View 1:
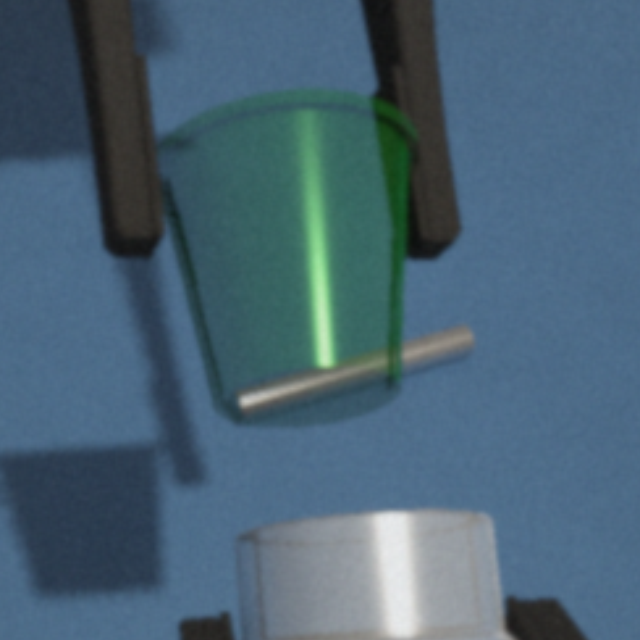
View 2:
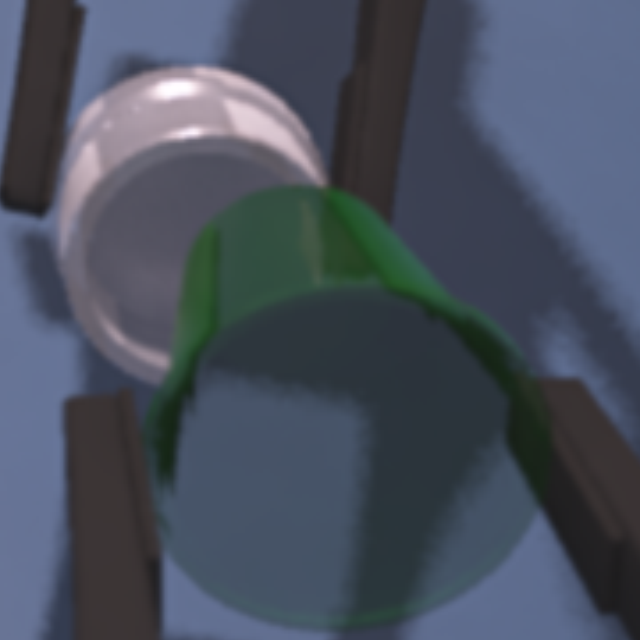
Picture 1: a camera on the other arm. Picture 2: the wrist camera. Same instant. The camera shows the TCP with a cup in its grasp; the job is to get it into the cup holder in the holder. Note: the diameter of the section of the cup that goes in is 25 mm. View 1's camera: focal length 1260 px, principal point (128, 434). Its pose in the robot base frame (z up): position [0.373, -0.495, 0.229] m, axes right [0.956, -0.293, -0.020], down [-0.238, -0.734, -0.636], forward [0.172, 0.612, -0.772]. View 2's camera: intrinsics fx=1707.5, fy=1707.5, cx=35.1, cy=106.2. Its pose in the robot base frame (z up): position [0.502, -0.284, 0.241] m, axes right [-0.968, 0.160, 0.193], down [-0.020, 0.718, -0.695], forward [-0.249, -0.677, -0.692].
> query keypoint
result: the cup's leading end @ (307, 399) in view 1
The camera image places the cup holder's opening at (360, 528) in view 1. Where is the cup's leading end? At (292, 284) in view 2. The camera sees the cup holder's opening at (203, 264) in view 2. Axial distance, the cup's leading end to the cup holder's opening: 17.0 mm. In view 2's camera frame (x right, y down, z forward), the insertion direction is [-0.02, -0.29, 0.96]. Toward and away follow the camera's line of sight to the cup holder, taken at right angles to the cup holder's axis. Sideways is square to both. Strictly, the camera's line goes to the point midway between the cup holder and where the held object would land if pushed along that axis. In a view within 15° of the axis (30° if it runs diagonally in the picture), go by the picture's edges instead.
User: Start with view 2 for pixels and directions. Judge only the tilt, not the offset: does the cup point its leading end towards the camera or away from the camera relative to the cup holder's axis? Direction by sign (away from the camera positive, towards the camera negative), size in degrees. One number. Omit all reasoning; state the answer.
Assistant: -5

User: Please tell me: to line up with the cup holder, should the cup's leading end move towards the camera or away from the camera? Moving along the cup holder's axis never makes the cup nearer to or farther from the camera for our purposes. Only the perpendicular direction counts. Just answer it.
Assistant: away

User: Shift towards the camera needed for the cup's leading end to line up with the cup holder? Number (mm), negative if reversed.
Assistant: -1.4

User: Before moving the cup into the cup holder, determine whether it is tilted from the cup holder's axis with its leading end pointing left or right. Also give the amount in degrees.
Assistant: right, 3°

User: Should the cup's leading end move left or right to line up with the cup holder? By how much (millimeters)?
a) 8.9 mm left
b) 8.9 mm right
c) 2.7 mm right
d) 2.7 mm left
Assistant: a

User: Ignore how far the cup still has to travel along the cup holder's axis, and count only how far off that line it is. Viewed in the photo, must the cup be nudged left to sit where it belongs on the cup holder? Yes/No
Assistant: Yes
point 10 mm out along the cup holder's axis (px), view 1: (353, 456)
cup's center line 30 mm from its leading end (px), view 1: (284, 198)
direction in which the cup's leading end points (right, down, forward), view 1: [0.06, 0.95, -0.30]
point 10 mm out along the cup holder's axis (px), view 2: (213, 296)
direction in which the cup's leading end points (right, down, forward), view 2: [0.00, -0.38, 0.92]
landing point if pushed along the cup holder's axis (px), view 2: (269, 230)
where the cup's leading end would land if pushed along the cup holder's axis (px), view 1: (317, 525)

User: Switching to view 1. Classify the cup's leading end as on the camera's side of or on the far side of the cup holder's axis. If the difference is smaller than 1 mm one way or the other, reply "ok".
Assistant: camera's side

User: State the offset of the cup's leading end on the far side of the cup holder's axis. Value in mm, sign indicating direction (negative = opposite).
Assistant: -7.1
